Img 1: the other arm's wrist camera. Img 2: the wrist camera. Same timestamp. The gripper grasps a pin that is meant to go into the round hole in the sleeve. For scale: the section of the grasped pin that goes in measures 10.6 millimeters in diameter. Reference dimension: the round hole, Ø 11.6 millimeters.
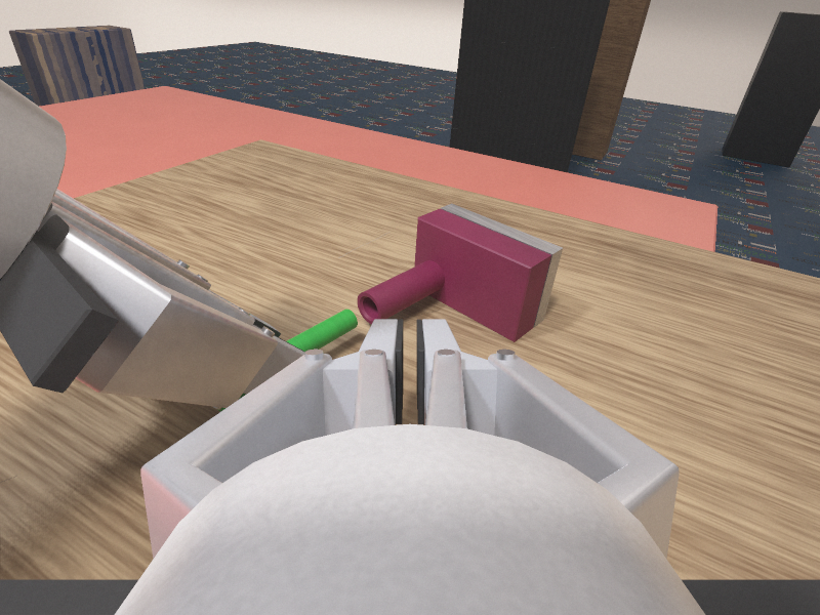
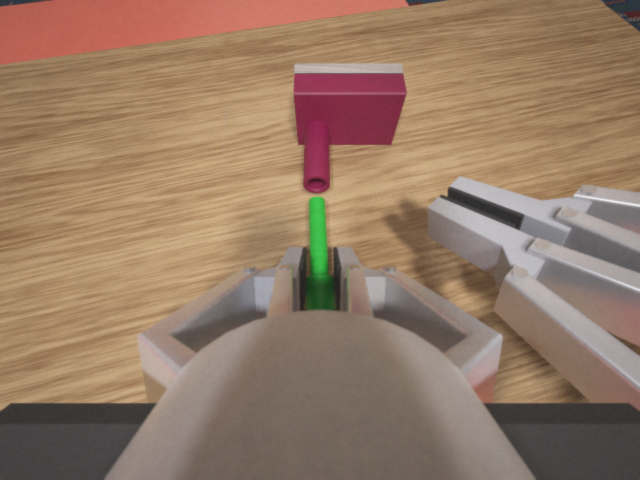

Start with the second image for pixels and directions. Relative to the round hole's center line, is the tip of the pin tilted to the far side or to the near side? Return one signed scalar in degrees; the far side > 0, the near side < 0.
0
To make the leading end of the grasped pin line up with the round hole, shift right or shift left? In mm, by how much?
0.2 mm left
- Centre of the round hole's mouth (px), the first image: x=368, y=308
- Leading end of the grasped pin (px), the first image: x=350, y=318
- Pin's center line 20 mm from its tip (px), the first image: x=318, y=336
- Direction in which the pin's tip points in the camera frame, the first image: [0.66, -0.40, 0.64]
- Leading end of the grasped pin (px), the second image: x=316, y=201
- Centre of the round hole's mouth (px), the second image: x=316, y=185
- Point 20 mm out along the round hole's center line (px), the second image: x=316, y=210
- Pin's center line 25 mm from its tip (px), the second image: x=318, y=235
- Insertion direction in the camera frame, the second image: [0.00, -0.90, 0.44]
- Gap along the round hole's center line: 12.7 mm
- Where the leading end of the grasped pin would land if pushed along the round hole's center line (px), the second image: x=316, y=185
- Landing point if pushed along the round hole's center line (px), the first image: x=369, y=308
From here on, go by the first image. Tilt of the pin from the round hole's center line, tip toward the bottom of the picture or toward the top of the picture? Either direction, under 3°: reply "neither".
neither
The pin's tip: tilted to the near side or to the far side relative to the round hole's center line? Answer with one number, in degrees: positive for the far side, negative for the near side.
1
